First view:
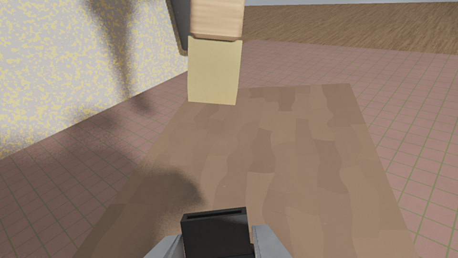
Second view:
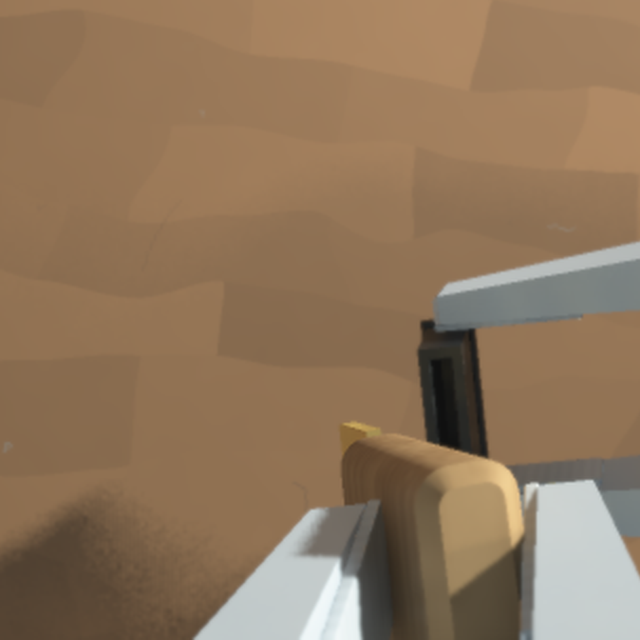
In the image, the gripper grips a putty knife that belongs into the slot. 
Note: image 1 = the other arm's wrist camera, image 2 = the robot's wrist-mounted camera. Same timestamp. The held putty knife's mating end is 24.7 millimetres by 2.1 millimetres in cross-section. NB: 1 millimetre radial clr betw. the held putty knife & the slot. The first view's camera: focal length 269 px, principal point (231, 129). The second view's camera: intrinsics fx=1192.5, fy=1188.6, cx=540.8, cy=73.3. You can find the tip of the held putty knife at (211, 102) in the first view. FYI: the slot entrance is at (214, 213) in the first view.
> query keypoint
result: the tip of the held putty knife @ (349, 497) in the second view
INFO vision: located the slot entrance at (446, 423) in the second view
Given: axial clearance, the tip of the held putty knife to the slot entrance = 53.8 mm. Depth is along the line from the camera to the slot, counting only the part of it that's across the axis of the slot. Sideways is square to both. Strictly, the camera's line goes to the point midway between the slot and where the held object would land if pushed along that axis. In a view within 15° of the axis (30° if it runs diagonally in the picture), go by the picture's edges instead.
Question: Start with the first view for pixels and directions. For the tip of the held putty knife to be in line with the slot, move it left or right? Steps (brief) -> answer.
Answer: Leading end at (211, 102), slot at (214, 213)
Gap along the axis ≈ 53.8 mm
Pushed straight in, it lands at (225, 204)
Its miss has a component of 12.2 px right
Scale that way ≈ 1.97 px/mm
Offset = 12.2 / 1.97 = 6.2 mm
Answer: Left

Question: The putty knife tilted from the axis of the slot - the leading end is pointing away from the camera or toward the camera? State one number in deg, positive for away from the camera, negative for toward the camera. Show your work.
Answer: If it were straight, the putty knife would be seen about 90° from end-on
It's seen about 70° from end-on
Its back end leans 90 - 70 = 20° toward the camera, so its leading end points away from the camera
Answer: +20

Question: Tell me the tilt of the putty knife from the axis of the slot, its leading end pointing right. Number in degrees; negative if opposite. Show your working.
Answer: Leading end at (211, 102)
30 mm back along its center line: (215, 41)
If it were straight, that would be at (203, 42)
The difference has a component of 10.6 px right
At about 2.09 px/mm, that's 10.6 / 2.09 = 5.1 mm
Its back end leans asin(5.1 / 30) = 10° that way, so its leading end points left
Answer: -10

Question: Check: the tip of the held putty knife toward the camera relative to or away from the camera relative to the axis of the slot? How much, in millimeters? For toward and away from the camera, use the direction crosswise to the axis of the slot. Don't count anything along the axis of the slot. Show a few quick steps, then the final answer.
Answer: The first view: leading end at (211, 102), slot at (214, 213)
The second view: leading end at (349, 497), slot at (446, 423)
Let g be the gap along the axis, d the offset away from the first view's camera, and s the offset to the right in the first view
s ≈ 6.2 mm
In the first view it looks 53.6 mm out along the axis: 0.92 g + 0.39 d - 0.01 s = 53.6
In the second view it looks -12.0 mm across the axis (right is positive): -0.88 d - 0.47 s = -12.0
Solving: g = 54.0 mm, d = 10.3 mm
Answer: 10.3 mm away

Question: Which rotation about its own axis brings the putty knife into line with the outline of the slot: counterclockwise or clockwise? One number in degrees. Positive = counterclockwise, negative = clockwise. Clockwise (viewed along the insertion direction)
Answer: 0

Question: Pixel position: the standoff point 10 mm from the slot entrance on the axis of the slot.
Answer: (211, 194)

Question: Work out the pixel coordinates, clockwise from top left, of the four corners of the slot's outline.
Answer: (187, 215), (241, 209), (241, 212), (186, 218)

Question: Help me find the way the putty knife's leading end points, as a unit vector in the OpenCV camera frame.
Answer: [-0.09, 0.90, 0.43]

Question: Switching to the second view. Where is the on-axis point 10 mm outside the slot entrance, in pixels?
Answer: (442, 438)

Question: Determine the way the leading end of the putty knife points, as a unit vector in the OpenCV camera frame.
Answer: [-0.30, 0.23, 0.93]

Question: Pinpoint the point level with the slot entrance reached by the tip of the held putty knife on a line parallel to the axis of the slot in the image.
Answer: (392, 404)
